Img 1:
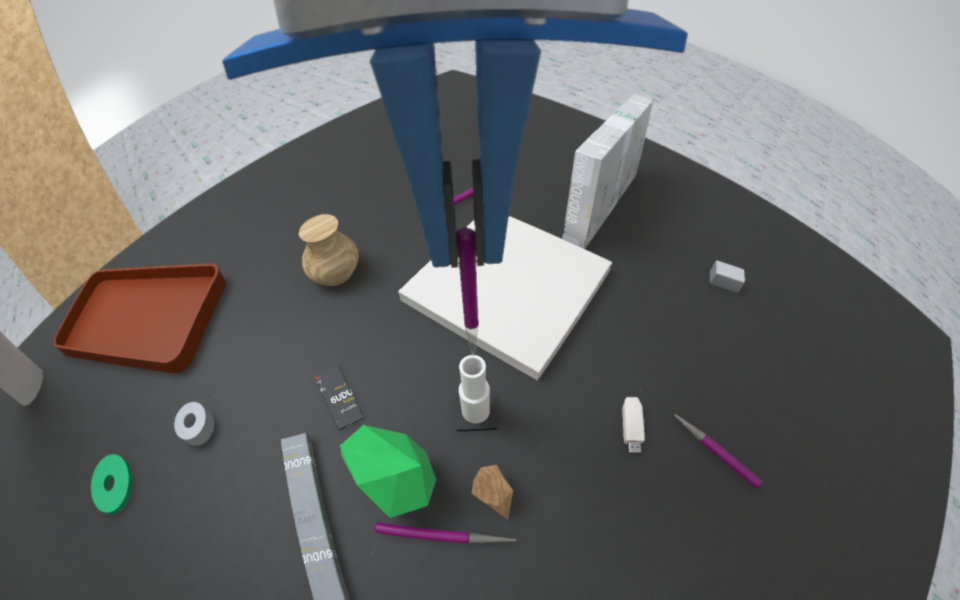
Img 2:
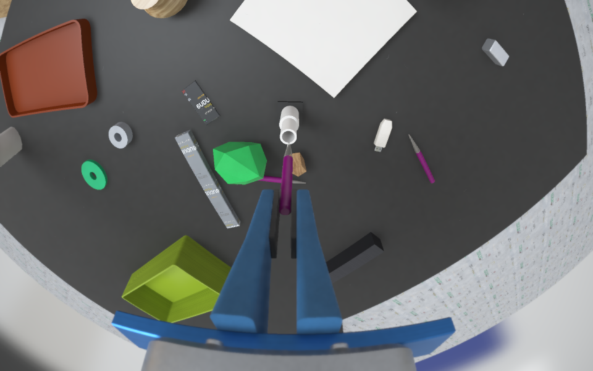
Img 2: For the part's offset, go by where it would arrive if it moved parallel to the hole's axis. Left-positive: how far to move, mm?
1.0 mm
